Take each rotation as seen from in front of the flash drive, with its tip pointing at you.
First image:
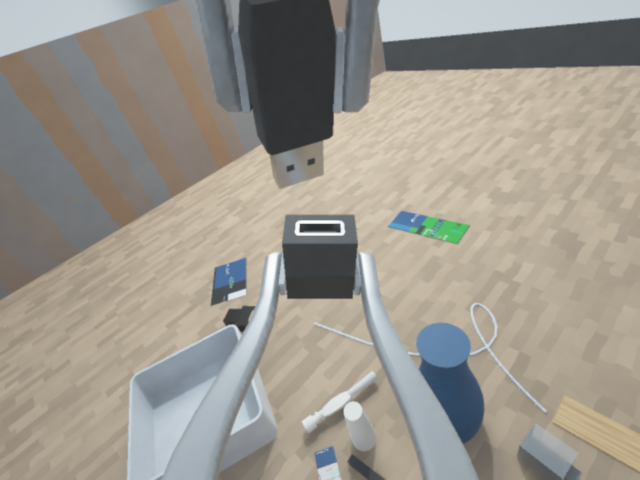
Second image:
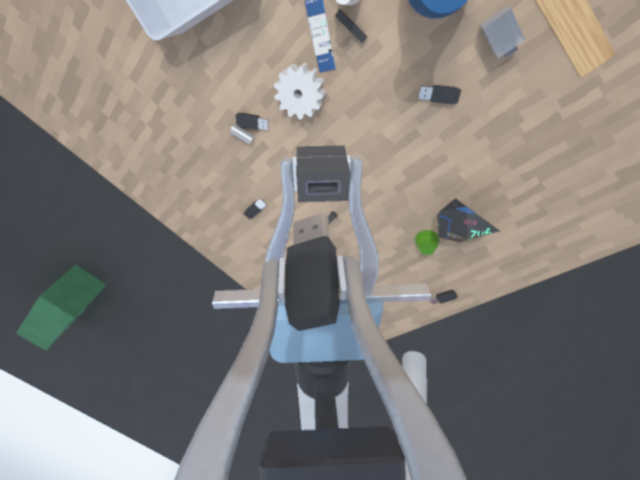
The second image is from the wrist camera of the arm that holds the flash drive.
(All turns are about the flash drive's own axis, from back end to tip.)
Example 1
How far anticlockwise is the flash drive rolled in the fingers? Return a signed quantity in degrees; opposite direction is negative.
-24
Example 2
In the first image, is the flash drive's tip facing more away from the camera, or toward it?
Away
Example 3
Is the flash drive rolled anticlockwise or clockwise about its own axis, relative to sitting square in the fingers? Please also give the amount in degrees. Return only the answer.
24 deg clockwise
